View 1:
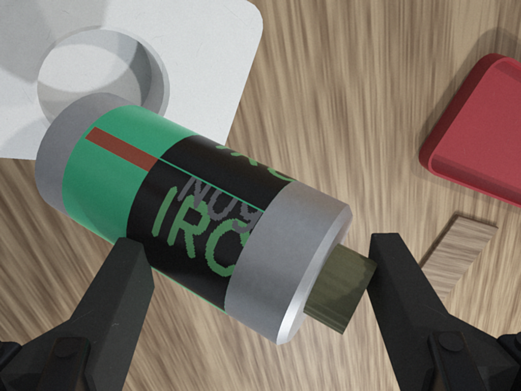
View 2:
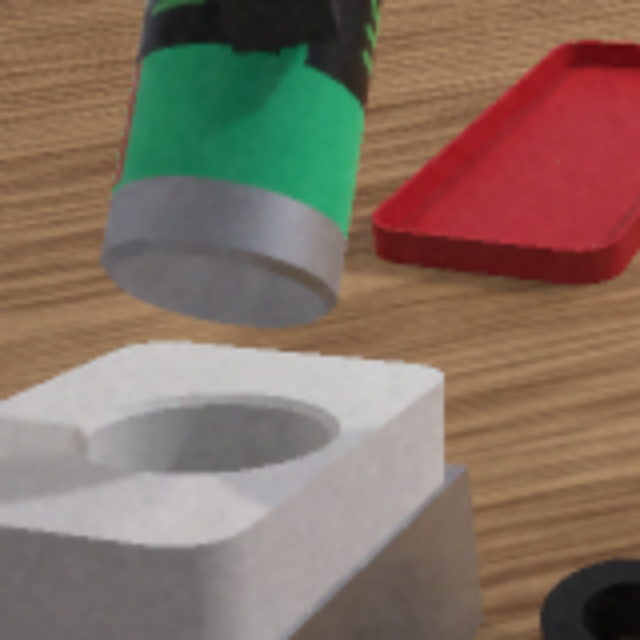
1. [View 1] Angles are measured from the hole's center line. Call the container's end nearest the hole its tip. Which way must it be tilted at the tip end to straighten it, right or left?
right
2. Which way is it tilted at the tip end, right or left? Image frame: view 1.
left
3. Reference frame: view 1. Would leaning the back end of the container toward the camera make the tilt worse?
No
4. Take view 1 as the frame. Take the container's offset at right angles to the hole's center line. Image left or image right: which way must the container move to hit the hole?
Image right
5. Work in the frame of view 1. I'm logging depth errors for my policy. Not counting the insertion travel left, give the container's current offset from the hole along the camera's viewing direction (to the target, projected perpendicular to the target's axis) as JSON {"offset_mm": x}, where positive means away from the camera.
{"offset_mm": 2.1}
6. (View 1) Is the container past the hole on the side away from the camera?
Yes
